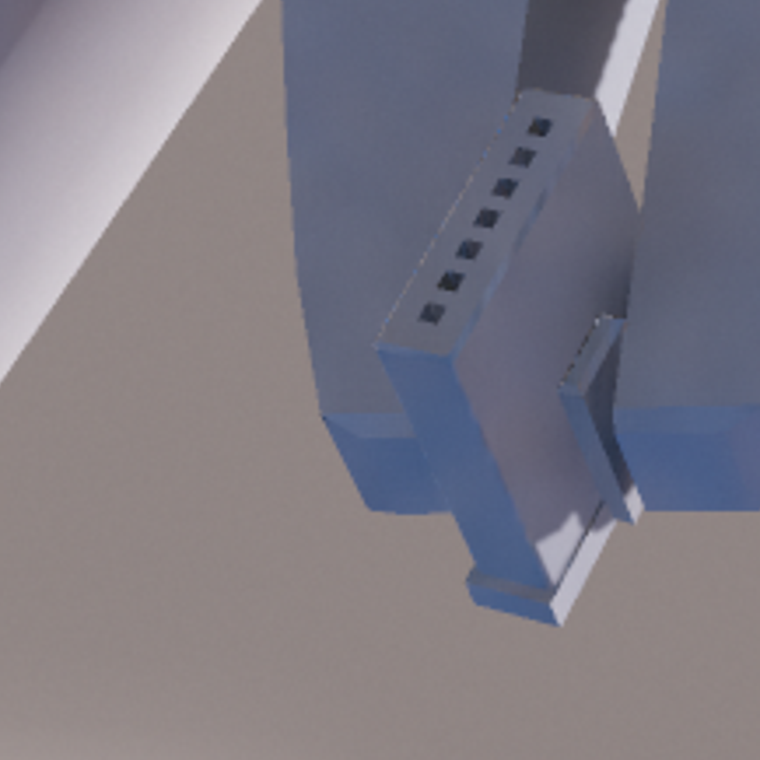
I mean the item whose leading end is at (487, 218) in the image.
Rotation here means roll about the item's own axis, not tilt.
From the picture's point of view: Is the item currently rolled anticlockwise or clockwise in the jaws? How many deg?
Clockwise, 16°

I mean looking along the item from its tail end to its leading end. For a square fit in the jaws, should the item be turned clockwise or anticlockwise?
Clockwise
